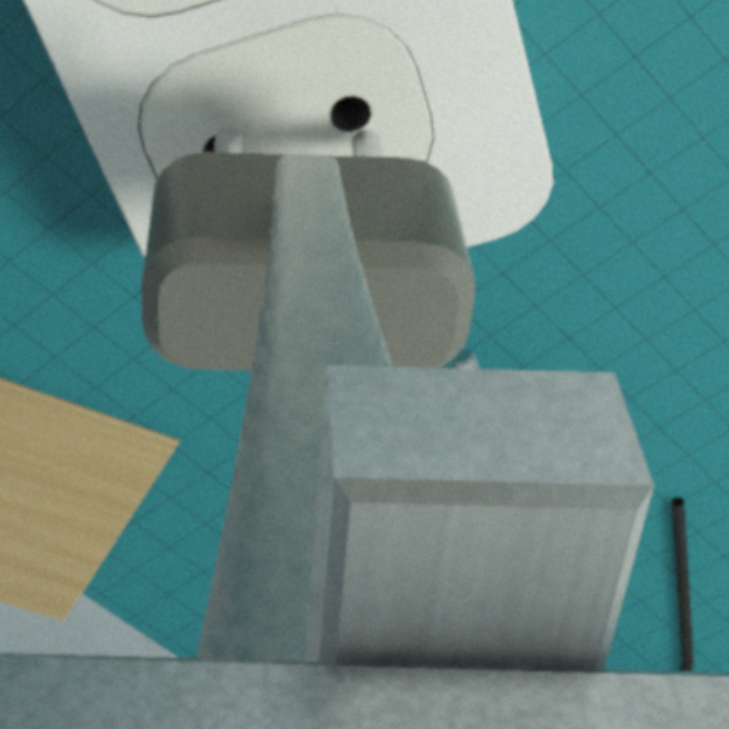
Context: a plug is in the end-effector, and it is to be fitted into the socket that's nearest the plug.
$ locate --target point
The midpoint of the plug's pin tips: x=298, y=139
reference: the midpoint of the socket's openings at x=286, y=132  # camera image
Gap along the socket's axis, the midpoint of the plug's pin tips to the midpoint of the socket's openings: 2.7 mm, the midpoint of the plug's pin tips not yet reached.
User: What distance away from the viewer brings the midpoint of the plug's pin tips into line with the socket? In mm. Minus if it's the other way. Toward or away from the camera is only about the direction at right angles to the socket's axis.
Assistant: 0
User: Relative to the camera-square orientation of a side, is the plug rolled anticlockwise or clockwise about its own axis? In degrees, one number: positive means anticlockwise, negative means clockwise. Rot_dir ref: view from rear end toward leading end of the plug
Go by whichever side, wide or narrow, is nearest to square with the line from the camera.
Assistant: -5
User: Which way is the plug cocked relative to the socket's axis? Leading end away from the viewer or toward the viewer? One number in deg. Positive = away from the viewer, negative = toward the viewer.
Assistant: 1
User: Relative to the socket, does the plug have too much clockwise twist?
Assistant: Yes.
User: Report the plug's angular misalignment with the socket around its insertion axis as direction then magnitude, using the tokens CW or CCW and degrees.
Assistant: CW 20
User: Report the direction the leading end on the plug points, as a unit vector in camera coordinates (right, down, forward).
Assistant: [0.02, -0.54, 0.84]
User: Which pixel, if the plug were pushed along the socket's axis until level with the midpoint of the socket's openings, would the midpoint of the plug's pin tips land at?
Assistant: x=297, y=129
